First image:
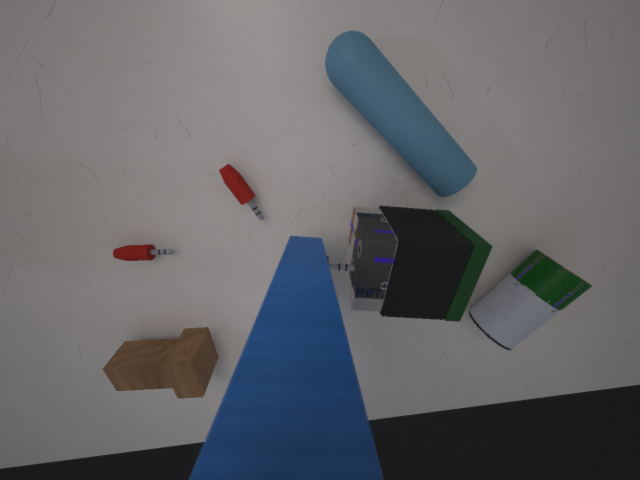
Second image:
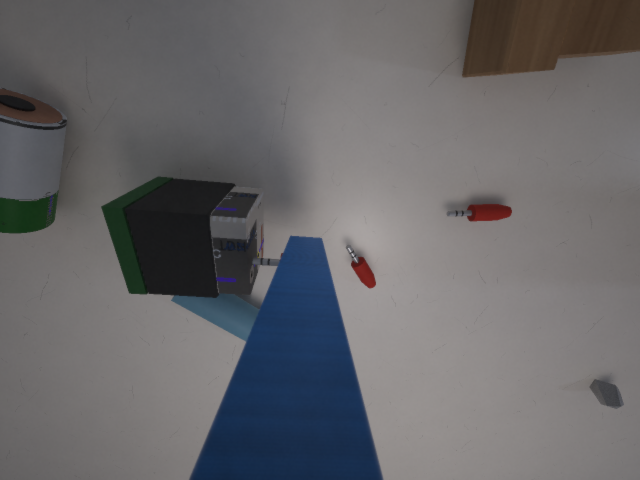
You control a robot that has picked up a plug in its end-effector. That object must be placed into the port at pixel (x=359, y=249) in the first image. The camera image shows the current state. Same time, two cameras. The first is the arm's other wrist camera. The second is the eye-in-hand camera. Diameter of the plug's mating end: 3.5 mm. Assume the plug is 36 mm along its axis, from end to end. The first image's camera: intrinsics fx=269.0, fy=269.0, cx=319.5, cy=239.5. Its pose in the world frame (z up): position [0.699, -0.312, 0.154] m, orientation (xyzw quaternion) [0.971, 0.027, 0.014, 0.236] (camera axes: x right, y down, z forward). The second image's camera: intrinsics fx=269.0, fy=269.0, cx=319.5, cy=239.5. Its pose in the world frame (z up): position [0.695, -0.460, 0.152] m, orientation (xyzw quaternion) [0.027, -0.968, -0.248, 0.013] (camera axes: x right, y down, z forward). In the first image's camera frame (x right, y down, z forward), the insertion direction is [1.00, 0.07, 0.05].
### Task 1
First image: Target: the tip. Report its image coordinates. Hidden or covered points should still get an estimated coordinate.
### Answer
(355, 267)
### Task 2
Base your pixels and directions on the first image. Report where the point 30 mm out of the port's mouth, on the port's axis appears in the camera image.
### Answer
(298, 244)
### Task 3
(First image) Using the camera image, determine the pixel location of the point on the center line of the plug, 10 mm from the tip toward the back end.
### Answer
(335, 266)
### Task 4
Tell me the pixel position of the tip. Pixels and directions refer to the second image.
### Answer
(252, 261)
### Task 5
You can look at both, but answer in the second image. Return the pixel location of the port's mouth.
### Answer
(251, 274)
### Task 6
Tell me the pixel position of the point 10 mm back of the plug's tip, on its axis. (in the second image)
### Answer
(272, 262)
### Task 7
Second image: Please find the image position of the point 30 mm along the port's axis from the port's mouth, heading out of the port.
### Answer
(309, 277)
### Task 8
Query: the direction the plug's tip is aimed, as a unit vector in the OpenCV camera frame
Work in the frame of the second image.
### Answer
[-1.00, -0.07, -0.05]
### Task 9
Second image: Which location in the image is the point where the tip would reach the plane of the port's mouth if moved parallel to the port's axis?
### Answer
(250, 260)
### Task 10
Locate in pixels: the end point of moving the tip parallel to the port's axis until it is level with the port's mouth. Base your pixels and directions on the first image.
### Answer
(357, 267)
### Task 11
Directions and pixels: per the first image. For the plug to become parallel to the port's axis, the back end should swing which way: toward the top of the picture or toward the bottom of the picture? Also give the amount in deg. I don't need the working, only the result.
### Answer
0°
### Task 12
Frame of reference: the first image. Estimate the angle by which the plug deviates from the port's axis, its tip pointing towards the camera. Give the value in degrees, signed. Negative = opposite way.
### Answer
0
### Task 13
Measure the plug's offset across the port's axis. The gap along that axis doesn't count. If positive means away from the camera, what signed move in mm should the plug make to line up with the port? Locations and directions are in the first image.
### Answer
-3.0 mm
